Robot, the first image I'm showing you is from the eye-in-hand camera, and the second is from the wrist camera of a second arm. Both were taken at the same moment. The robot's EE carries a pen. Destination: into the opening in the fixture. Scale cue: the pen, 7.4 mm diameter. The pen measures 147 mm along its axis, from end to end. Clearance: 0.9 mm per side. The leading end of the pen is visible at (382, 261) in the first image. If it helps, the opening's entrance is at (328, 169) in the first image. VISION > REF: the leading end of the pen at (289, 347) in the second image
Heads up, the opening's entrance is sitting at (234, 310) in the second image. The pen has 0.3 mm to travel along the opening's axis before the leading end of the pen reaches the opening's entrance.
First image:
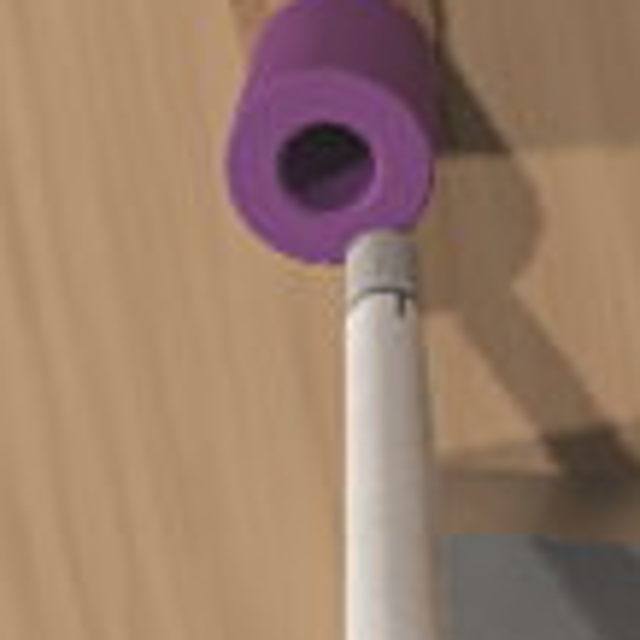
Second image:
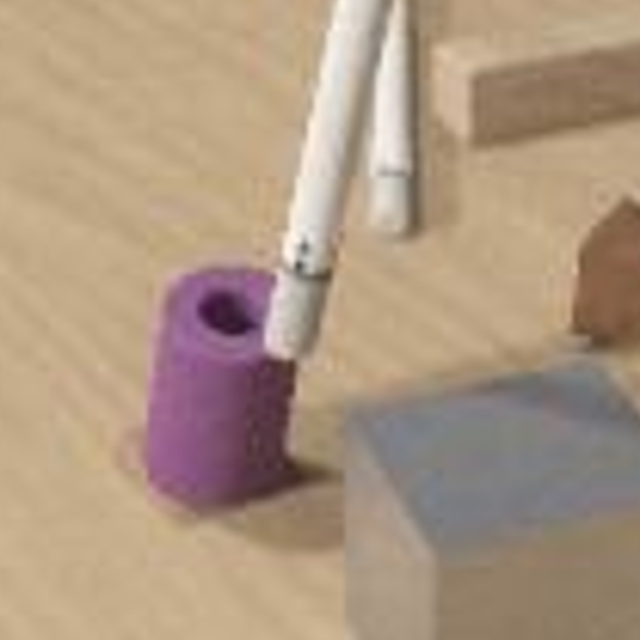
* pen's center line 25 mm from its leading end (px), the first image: (386, 366)
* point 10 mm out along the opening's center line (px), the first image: (322, 207)
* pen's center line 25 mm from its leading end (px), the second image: (320, 206)
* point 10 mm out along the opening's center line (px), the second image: (242, 256)
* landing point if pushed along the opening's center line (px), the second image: (289, 349)
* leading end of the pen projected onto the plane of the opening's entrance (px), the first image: (382, 260)
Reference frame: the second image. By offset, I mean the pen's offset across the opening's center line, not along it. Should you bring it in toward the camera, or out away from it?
Out away from it
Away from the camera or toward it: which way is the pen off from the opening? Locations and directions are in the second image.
toward
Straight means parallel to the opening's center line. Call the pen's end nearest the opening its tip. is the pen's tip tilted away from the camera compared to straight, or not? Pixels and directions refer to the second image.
no
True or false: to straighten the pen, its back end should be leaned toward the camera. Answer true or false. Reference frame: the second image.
true
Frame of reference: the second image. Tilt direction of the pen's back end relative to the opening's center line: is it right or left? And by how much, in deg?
2 degrees right
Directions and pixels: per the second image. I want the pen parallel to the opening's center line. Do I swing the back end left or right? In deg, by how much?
2 degrees left
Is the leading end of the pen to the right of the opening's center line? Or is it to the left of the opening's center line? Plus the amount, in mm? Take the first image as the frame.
6.4 mm right
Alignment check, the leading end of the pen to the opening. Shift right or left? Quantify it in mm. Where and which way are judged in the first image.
6.4 mm left
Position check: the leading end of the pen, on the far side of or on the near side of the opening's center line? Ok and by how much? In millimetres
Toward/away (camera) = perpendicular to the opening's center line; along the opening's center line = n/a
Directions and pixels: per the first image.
8.7 mm to the far side
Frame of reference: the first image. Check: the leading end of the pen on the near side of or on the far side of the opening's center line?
far side
